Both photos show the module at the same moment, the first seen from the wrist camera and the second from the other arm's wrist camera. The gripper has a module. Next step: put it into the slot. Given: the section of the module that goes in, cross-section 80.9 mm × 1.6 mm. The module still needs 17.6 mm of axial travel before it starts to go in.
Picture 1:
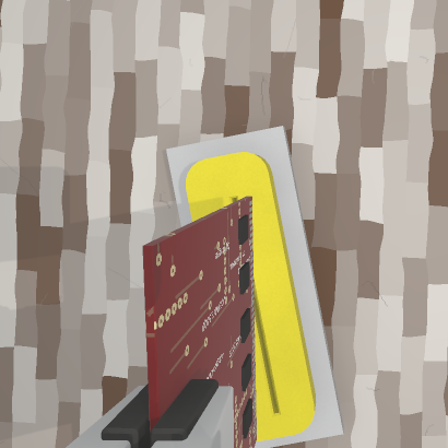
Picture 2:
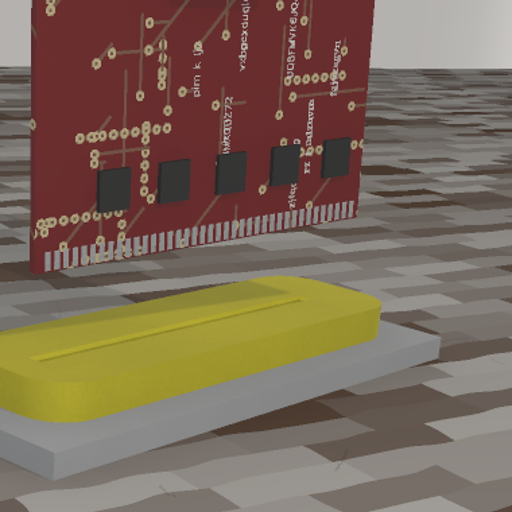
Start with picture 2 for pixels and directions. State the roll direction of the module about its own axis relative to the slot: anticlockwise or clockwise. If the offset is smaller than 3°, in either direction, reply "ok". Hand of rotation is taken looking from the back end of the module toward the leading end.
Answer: clockwise

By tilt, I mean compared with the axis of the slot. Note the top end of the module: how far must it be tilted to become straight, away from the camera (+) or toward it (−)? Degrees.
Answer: 3°

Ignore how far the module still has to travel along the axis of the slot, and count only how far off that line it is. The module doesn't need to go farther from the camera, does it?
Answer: Yes, it does.

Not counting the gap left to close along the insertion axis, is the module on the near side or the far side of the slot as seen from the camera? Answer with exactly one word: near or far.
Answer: near

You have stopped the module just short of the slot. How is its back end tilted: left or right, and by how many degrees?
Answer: Left, 3°

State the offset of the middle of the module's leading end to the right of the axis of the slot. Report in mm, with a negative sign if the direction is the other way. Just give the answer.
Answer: 3

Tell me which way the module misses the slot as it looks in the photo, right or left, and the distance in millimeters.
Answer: Right, 3 millimeters
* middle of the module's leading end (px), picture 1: (252,319)
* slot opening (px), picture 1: (254,305)
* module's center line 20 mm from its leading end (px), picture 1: (235,350)
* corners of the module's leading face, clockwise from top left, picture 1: (247,201), (252,201), (256,433), (252,433)
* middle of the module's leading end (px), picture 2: (205,243)
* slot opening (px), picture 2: (183,325)
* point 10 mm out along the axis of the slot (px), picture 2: (187,277)
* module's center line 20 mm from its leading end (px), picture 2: (210,143)
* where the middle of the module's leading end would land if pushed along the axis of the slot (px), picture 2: (197,329)
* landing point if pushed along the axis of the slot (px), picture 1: (263,302)
